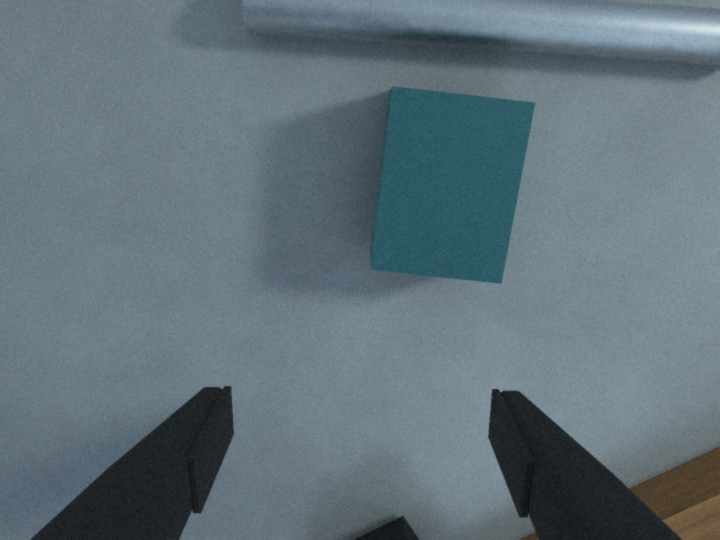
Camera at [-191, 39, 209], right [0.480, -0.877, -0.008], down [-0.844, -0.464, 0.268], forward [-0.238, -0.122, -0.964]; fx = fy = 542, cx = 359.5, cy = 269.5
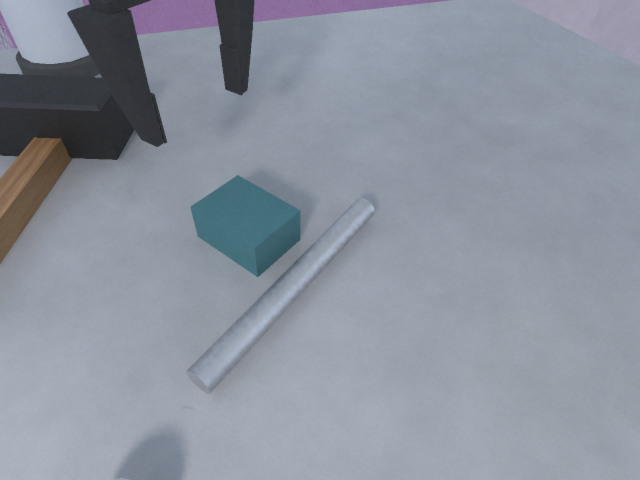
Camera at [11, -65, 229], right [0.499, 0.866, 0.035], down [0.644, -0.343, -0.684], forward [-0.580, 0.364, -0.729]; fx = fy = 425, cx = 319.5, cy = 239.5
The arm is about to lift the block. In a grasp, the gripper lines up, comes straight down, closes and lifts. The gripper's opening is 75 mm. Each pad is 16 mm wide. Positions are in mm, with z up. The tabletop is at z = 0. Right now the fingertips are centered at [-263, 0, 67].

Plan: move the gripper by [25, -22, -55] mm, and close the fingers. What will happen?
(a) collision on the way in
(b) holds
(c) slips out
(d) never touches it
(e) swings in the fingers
d
